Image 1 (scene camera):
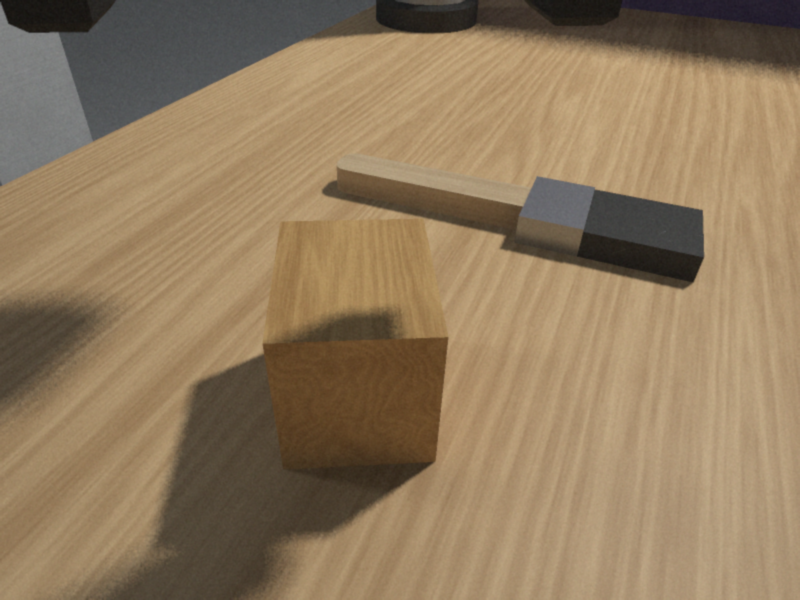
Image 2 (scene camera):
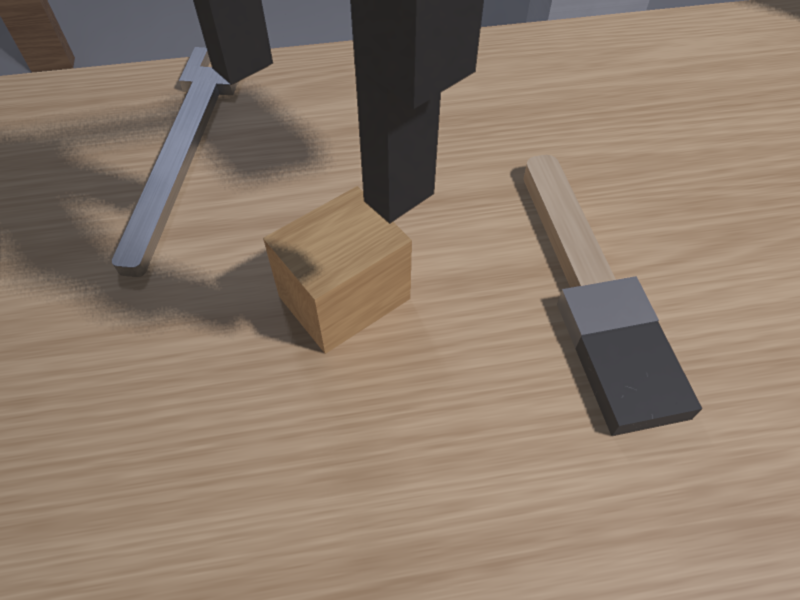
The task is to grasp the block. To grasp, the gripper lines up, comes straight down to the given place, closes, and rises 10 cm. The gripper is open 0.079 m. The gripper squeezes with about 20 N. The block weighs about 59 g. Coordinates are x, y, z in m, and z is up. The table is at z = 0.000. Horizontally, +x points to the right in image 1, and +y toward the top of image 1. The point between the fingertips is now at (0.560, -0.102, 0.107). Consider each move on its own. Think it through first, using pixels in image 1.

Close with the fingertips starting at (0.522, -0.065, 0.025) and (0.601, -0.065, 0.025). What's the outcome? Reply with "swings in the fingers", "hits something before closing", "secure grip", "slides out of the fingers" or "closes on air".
Open fingertips: (234, 258) and (477, 264)
Their height above the table: 0.025 m
Way in: clear.
The fingers overlap it by 0.021 m from their tips.
They meet a corner or a slope.
That's too steep for friction to hold.
Answer: slides out of the fingers

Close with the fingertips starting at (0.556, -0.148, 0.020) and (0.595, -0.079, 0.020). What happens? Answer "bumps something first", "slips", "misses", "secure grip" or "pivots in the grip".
Open fingertips: (311, 496) and (462, 303)
Their height above the table: 0.020 m
Way in: clear.
The fingers overlap it by 0.027 m from their tips.
They meet a corner or a slope.
That's too steep for friction to hold.
Answer: slips
